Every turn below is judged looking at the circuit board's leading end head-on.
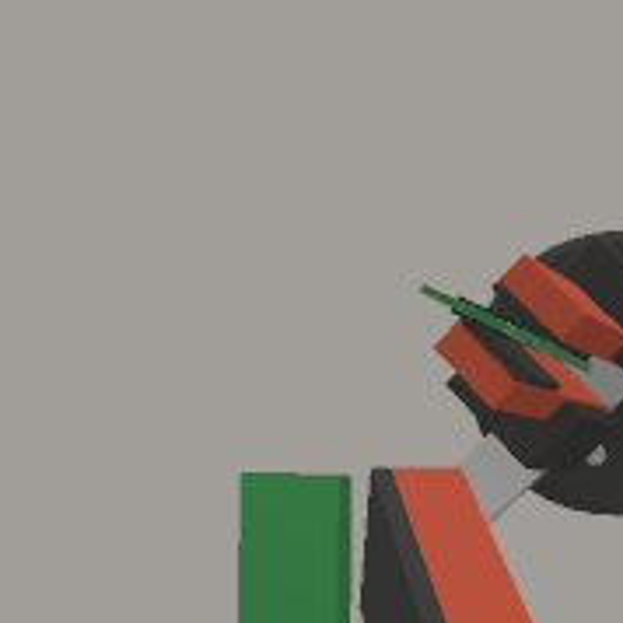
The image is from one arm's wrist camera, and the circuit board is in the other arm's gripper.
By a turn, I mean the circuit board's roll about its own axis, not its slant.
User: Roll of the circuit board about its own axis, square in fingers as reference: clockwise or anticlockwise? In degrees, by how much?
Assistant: 18.9° anticlockwise
